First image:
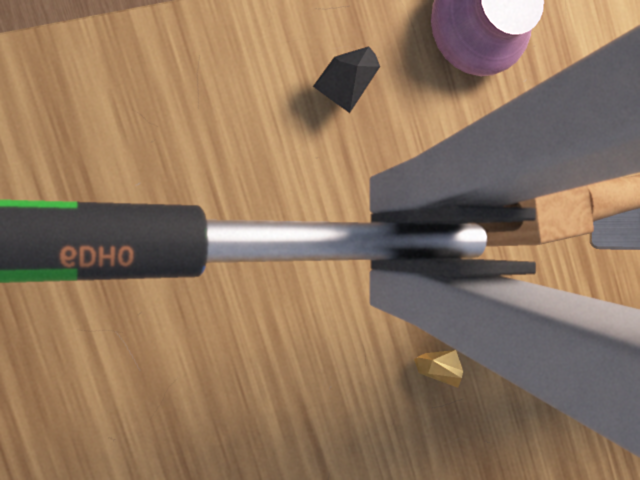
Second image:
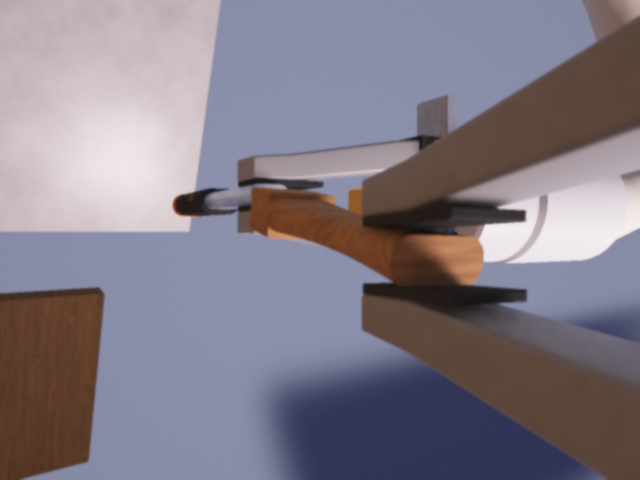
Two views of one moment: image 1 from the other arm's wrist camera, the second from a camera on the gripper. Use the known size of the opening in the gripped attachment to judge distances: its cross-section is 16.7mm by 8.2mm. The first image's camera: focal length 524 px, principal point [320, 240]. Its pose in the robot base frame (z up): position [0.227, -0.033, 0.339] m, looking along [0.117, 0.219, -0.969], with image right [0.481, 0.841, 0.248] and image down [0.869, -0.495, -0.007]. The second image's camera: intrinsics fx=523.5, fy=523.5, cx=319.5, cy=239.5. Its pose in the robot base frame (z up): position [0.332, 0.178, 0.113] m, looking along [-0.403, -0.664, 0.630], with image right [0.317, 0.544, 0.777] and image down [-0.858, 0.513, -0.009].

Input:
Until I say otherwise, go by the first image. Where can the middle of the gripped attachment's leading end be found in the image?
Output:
[497, 215]
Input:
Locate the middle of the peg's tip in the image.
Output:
[461, 241]
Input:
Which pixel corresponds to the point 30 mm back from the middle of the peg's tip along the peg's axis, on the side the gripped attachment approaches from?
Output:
[550, 241]
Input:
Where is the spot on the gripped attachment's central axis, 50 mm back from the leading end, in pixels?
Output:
[621, 193]
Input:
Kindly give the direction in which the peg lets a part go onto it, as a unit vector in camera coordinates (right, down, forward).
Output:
[-0.90, 0.00, -0.43]
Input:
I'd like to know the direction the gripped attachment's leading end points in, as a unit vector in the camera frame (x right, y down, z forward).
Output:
[-0.88, 0.15, -0.45]
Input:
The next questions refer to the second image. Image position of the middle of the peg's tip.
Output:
[269, 194]
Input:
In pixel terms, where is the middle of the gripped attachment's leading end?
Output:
[281, 209]
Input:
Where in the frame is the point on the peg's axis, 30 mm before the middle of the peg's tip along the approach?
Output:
[303, 189]
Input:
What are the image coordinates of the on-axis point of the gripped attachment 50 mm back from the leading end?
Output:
[347, 231]
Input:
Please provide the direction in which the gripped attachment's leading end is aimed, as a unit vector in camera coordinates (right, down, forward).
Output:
[-0.44, -0.17, 0.88]
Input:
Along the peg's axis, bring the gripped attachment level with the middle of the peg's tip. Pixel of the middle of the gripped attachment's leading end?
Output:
[269, 210]
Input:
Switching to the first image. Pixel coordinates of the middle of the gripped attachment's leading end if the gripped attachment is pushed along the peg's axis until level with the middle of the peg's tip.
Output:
[461, 214]
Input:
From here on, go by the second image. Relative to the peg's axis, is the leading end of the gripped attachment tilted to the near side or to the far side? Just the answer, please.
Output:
Far side
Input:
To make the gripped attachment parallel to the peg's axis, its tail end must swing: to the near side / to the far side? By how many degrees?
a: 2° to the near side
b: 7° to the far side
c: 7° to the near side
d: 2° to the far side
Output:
d
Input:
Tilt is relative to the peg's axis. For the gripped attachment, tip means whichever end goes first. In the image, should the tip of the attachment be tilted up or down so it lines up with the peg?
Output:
down
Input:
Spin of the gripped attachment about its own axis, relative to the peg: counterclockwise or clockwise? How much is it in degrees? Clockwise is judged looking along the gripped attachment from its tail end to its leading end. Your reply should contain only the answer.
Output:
Clockwise, 1°
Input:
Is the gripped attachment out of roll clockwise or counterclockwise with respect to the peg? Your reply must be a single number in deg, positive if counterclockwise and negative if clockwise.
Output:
-1
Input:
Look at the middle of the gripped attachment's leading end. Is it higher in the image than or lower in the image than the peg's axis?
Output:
Lower
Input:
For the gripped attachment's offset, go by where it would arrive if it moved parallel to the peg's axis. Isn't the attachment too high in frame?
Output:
No
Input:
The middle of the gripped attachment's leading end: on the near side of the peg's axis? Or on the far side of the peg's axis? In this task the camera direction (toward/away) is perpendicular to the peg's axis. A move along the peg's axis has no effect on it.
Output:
Near side
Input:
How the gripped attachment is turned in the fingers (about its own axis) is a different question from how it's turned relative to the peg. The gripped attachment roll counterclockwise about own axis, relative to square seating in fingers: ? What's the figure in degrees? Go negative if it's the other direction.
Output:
0
